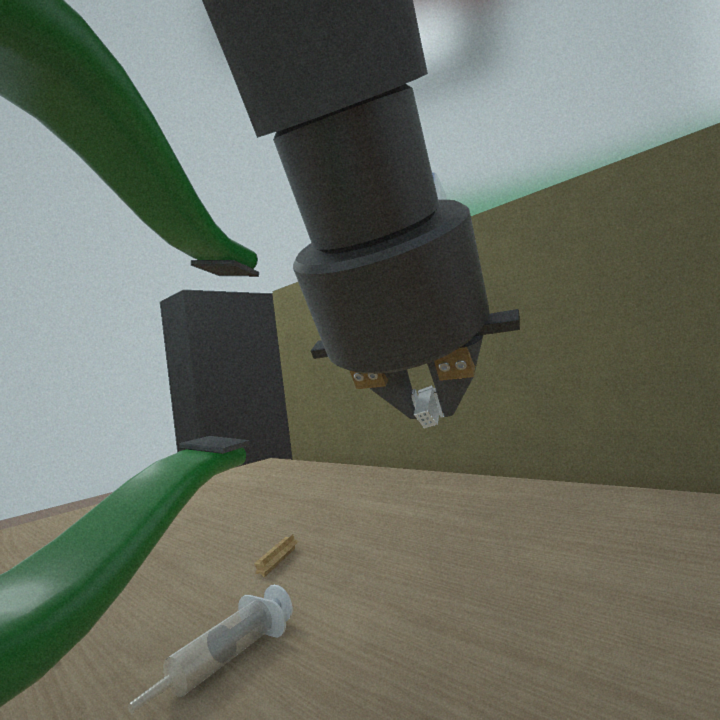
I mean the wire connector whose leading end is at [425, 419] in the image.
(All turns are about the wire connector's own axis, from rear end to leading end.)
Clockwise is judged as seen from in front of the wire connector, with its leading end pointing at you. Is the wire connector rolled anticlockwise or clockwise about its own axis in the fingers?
Anticlockwise
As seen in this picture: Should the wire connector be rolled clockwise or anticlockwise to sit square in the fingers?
Clockwise
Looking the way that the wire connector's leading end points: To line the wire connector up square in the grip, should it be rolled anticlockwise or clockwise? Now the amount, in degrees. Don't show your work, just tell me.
16° anticlockwise
